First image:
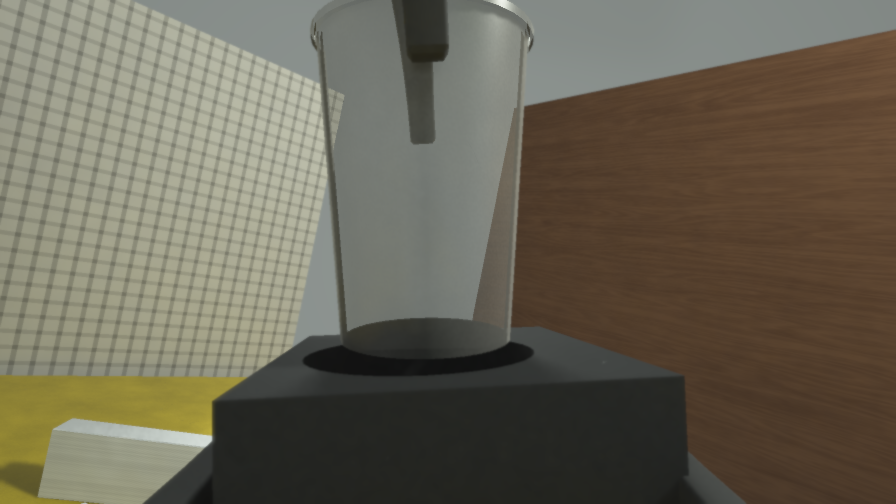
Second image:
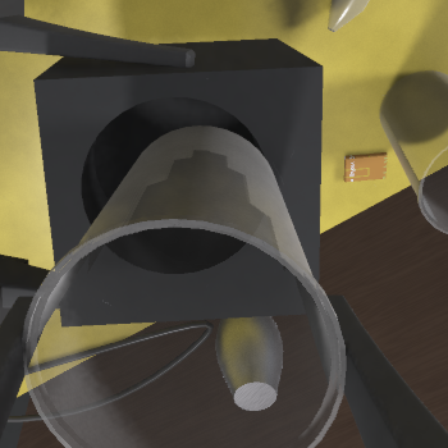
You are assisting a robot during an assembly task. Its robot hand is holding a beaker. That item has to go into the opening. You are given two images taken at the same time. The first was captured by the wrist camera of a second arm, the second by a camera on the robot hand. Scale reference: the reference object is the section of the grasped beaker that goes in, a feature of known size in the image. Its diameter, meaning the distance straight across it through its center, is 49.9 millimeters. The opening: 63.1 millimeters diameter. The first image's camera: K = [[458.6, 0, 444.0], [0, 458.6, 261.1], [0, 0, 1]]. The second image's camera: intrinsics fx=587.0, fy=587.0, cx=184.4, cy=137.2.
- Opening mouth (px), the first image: [419, 351]
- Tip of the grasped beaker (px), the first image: [426, 335]
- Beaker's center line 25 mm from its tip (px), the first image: [425, 252]
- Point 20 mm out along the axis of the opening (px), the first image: [418, 280]
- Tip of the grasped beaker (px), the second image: [201, 198]
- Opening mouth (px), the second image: [175, 189]
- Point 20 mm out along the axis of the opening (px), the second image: [176, 212]
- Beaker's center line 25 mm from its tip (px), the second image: [197, 231]
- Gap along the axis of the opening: 3.3 mm
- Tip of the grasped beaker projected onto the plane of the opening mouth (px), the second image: [201, 194]
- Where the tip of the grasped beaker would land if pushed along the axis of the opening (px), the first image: [426, 346]
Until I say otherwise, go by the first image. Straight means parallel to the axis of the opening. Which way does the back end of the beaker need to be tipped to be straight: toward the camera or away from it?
The back end needs to be tipped away from the camera.
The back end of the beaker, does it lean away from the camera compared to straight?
No
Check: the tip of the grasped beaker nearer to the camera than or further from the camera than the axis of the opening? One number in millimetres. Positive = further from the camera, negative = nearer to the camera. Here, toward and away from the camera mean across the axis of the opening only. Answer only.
8.6
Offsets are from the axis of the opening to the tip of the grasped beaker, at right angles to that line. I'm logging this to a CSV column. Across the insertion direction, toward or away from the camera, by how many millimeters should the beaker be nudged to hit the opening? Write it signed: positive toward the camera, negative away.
8.6
